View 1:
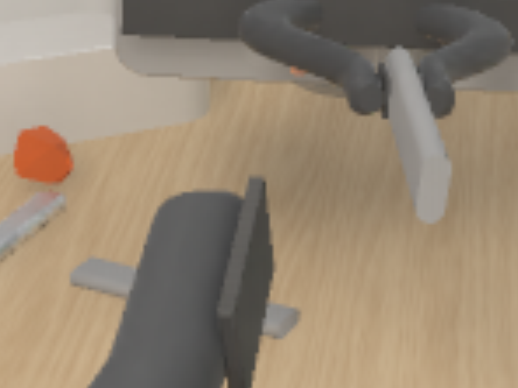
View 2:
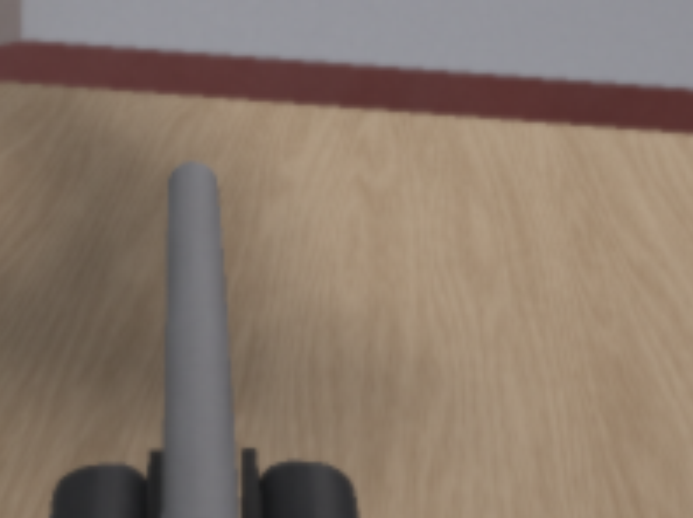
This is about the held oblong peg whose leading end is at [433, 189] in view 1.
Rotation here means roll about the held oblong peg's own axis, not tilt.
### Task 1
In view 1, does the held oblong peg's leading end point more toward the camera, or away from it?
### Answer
Toward

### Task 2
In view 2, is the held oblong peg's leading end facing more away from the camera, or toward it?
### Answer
Away
